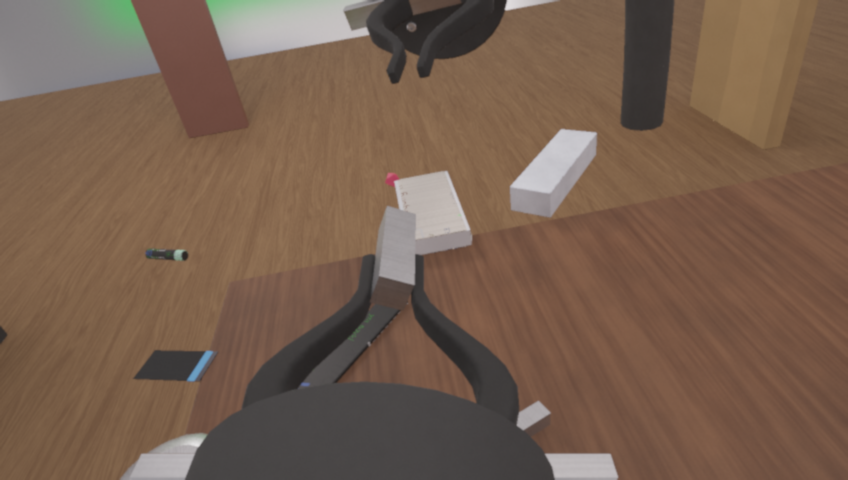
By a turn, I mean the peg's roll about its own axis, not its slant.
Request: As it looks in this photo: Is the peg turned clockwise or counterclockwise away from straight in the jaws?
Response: Clockwise
